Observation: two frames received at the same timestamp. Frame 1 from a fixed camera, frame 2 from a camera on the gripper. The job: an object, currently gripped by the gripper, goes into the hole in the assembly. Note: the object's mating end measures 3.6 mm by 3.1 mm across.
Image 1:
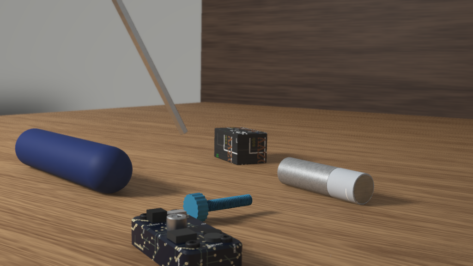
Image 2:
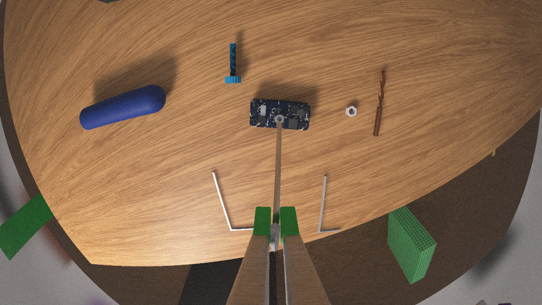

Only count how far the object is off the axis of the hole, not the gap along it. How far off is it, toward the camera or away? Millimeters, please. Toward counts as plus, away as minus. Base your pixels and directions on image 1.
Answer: -3.1 mm
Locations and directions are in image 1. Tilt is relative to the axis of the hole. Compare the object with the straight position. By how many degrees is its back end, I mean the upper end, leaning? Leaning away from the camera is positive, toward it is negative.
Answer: -13°
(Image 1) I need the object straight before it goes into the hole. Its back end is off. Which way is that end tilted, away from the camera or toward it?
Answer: Toward the camera.
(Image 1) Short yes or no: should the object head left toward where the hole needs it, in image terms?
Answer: Yes
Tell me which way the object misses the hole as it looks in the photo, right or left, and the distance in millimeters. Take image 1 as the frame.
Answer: Right, 2.6 millimeters
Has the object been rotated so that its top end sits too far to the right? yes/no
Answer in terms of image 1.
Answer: no
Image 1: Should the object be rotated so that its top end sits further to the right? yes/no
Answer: yes
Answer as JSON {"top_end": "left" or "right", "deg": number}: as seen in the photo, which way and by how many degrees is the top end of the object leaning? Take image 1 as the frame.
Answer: {"top_end": "left", "deg": 26}
